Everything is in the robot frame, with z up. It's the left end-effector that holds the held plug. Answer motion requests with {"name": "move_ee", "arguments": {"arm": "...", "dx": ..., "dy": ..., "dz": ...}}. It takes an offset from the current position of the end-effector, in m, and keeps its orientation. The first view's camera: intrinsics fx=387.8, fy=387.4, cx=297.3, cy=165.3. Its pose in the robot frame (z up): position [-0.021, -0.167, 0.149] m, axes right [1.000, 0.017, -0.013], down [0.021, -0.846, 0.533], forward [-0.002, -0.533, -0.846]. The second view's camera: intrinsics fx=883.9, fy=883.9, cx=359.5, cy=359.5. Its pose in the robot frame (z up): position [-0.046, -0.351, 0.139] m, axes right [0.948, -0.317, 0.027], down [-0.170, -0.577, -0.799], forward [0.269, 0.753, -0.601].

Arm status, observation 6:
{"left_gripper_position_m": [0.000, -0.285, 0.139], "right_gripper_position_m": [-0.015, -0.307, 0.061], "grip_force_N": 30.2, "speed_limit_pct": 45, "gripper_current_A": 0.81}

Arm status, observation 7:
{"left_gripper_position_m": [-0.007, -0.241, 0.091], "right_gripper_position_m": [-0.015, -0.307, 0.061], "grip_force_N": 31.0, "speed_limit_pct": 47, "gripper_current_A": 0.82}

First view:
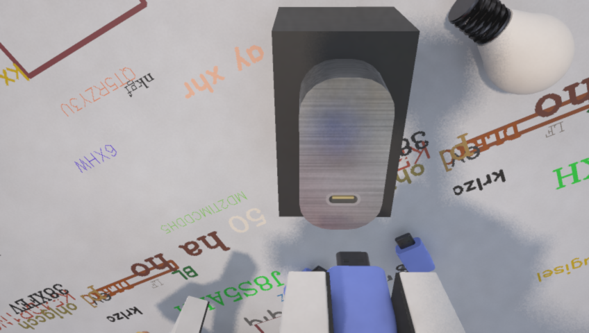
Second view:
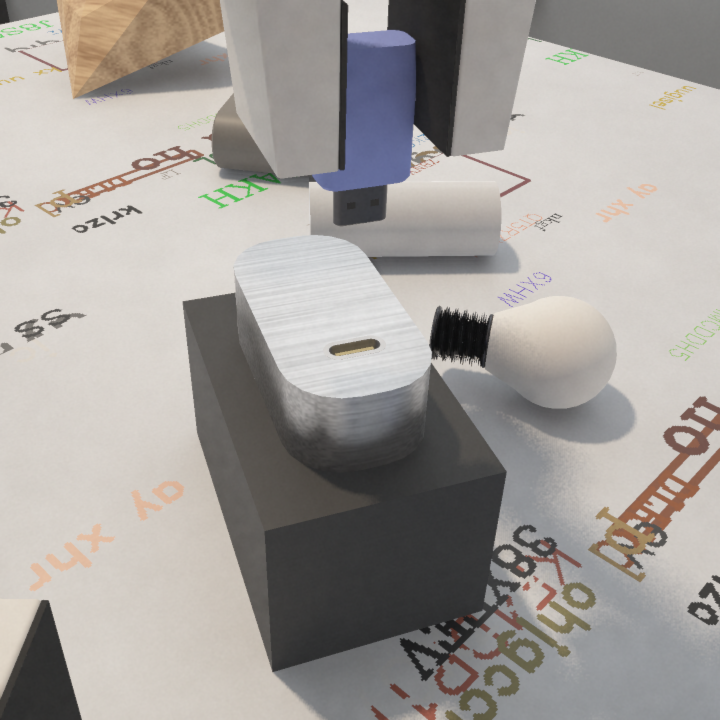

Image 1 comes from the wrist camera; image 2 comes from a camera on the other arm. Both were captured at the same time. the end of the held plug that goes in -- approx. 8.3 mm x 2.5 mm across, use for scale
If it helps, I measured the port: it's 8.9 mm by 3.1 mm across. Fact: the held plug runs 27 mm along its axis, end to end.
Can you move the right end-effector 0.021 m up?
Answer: {"name": "move_ee", "arguments": {"arm": "right", "dx": 0.000, "dy": 0.000, "dz": 0.021}}
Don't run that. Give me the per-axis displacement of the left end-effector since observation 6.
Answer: [-0.007, 0.044, -0.048]
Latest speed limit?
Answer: 47%
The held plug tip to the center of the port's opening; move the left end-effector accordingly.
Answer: {"name": "move_ee", "arguments": {"arm": "left", "dx": 0.000, "dy": 0.000, "dz": -0.023}}
